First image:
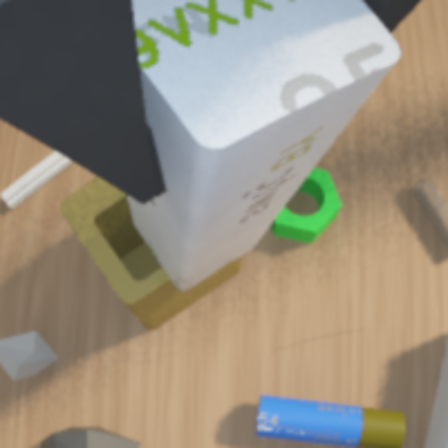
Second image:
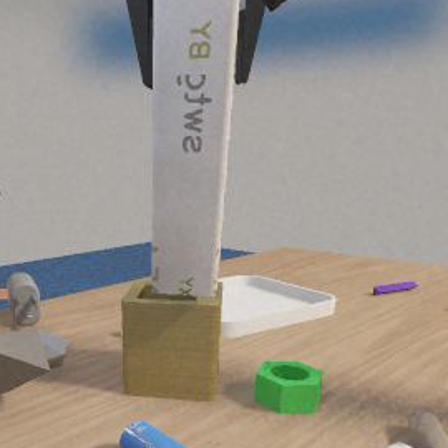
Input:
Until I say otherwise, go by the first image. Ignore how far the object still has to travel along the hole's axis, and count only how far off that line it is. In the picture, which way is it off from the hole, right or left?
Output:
right
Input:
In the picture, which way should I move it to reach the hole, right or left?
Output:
left
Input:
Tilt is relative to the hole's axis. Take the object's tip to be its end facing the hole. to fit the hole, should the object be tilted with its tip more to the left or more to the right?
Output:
right
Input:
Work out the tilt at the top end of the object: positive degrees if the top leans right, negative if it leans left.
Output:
+4°
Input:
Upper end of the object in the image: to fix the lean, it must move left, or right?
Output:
left
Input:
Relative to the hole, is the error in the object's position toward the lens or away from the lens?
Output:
Toward the lens
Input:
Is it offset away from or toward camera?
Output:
Toward
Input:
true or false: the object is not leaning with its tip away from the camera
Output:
false
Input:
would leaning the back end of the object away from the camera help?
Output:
yes
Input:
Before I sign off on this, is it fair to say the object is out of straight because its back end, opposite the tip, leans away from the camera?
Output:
No
